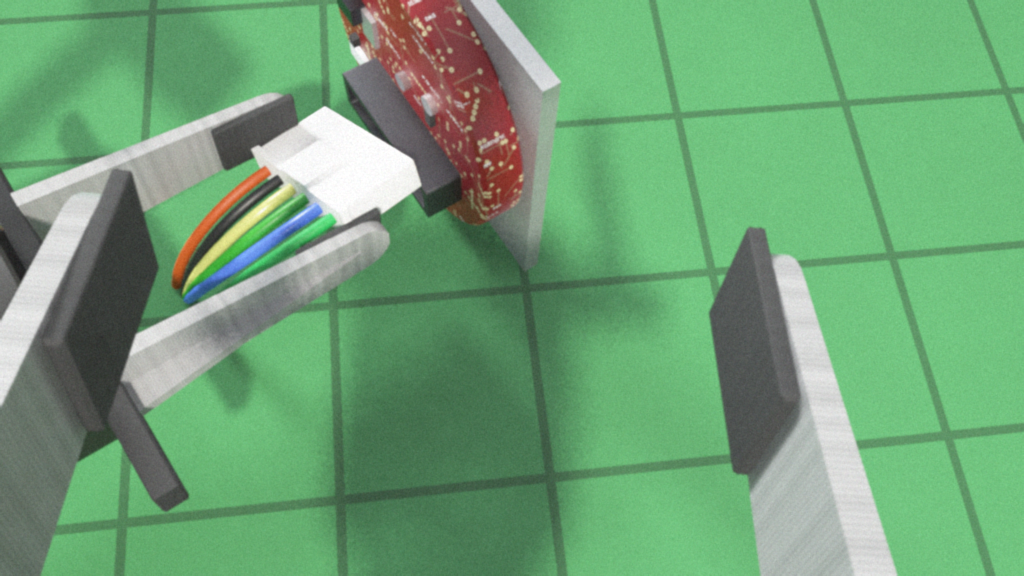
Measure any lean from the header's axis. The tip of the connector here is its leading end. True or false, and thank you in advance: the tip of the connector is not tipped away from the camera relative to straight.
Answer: False
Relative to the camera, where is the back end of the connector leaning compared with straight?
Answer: Toward the camera
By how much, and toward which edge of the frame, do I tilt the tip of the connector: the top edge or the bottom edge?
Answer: 6.4° toward the bottom edge
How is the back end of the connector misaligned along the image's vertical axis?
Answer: Tilted down
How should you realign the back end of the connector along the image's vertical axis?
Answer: Tilt it up
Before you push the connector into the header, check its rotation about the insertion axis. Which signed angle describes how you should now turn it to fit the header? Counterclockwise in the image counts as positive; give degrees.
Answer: -22.5°
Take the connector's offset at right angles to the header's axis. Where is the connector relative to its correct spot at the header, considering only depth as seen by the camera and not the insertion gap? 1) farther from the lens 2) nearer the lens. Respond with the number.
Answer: 2
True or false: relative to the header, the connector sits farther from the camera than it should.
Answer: False
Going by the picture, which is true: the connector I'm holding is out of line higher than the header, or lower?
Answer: higher
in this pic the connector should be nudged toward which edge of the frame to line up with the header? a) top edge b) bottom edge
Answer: b
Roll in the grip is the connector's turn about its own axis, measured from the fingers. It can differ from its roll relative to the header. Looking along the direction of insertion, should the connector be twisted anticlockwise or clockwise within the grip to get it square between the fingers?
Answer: clockwise
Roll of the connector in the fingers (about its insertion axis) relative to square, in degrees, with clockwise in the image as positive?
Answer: -21.1°
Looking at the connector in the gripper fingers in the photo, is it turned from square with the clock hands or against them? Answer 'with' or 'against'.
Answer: against
